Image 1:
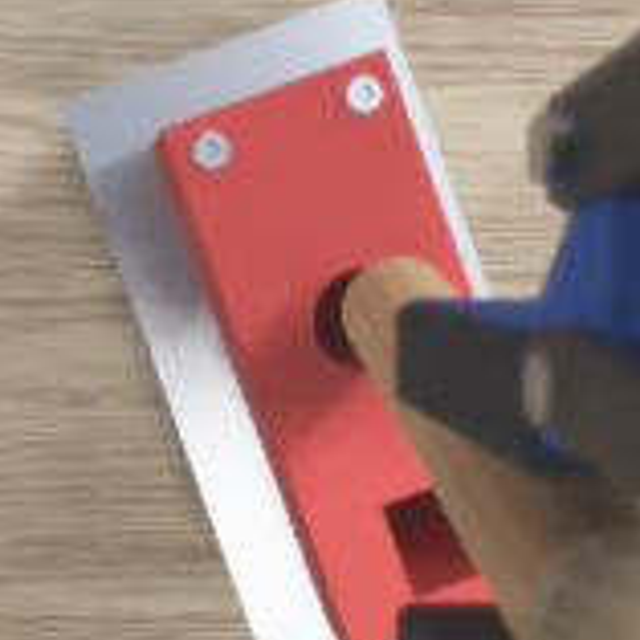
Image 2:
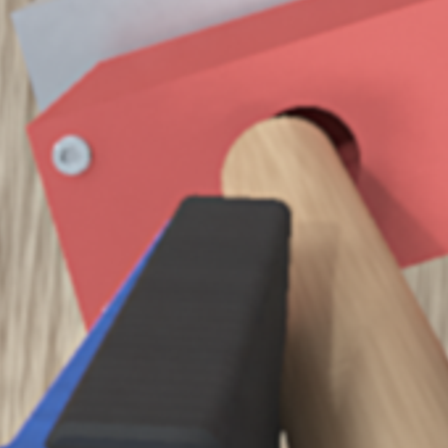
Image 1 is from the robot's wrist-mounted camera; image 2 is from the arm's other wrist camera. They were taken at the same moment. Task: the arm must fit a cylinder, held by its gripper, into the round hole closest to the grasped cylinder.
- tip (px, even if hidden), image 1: [395, 306]
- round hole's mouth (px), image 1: [366, 320]
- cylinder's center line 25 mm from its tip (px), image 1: [439, 369]
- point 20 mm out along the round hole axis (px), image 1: [397, 330]
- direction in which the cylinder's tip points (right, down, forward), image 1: [-0.02, -0.26, 0.97]
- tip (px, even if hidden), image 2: [279, 172]
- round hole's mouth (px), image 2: [306, 160]
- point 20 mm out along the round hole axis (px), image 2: [290, 212]
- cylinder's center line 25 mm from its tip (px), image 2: [308, 247]
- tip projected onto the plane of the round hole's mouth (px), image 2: [288, 146]
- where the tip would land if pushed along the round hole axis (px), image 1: [378, 302]

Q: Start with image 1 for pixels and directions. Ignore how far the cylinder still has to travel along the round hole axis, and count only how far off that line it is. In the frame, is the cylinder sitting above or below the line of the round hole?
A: Above

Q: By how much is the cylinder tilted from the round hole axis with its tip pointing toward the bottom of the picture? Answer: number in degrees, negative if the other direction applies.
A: -14.2

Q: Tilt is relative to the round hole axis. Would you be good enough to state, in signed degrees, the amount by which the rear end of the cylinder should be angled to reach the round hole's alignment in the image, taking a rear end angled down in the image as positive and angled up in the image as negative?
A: -14.2°

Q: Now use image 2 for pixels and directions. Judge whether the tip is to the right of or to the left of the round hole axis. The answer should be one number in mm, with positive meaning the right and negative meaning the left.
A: -3.0

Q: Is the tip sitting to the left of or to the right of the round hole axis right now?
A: left
